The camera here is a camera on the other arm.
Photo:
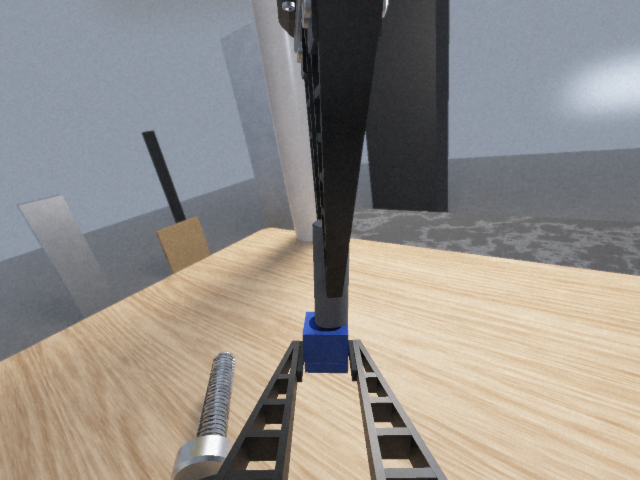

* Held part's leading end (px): (331, 320)
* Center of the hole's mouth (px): (325, 322)
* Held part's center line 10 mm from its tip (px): (331, 303)
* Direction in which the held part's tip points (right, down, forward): [0.02, 0.93, 0.36]
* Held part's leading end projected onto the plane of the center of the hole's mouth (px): (331, 321)
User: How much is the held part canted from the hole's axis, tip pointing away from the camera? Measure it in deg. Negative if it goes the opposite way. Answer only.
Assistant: -2
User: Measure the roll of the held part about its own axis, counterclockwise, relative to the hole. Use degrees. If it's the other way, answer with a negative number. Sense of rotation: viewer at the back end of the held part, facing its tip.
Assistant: 9
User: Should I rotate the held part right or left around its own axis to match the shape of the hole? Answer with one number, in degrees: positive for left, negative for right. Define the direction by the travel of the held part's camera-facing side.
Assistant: 9
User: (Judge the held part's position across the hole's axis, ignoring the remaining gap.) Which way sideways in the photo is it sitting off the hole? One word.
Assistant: right
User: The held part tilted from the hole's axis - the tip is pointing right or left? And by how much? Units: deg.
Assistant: Left, 1°
